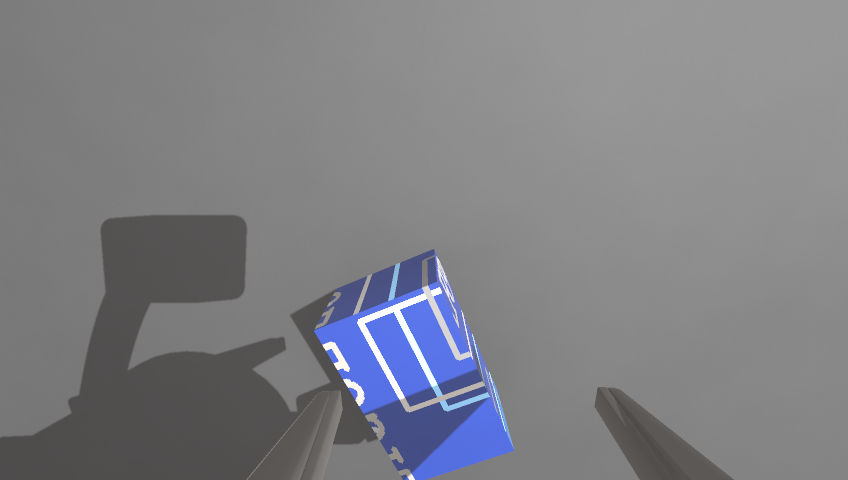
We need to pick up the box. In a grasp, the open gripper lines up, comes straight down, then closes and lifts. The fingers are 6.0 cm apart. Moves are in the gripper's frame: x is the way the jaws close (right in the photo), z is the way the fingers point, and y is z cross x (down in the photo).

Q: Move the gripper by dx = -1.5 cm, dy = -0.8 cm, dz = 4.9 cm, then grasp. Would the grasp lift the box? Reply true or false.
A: false

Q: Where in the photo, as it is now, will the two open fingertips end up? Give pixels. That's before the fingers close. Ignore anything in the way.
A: [327, 284] and [493, 282]

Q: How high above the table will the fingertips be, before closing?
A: 0.7 cm

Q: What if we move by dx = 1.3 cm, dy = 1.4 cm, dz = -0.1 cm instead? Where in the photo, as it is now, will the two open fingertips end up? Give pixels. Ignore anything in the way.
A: [399, 449] and [643, 446]

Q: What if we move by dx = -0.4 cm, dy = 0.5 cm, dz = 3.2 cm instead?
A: [351, 339] and [534, 337]

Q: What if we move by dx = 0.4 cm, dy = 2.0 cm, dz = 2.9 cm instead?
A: [378, 384] and [558, 382]

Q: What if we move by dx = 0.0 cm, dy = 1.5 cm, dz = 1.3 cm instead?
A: [356, 408] and [566, 406]

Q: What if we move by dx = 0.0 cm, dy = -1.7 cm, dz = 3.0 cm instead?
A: [358, 281] and [556, 278]

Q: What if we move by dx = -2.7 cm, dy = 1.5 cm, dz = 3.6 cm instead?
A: [289, 359] and [462, 357]

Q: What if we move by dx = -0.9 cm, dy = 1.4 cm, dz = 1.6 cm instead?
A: [326, 398] and [531, 396]
